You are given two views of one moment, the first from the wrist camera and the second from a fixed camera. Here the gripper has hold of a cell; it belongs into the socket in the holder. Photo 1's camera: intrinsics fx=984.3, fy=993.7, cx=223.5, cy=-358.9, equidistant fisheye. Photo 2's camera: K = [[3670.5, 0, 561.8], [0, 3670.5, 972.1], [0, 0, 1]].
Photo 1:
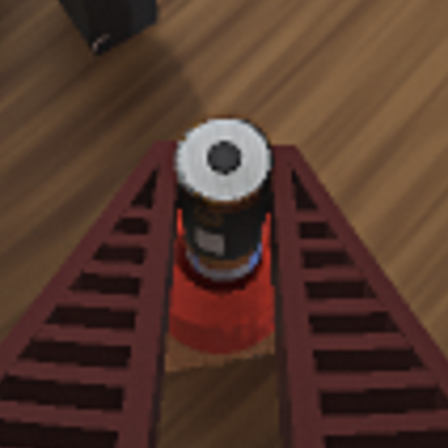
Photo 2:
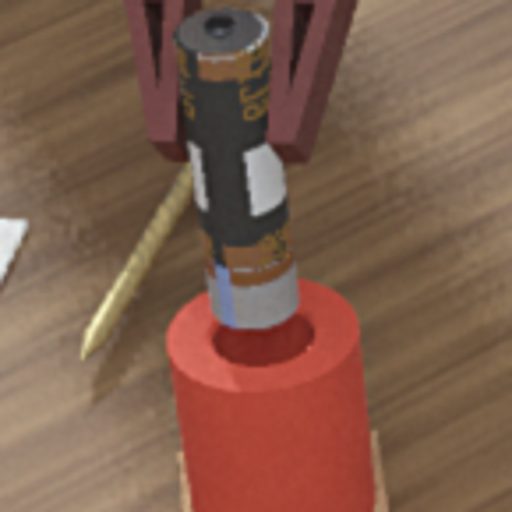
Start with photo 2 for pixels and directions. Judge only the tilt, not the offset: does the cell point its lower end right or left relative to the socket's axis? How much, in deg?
0°
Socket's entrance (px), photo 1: [219, 252]
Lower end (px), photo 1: [223, 245]
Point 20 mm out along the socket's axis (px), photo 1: [219, 224]
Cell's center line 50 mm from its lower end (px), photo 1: [224, 159]
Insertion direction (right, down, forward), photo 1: [0.00, 0.76, 0.65]
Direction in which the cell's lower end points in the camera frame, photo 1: [0.00, 0.76, 0.65]
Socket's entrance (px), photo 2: [262, 333]
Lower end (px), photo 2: [255, 304]
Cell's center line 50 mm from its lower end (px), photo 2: [220, 30]
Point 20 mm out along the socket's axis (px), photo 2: [249, 229]
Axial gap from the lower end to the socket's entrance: 6 mm
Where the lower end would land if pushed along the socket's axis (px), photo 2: [259, 332]
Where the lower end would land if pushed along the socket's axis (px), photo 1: [223, 252]
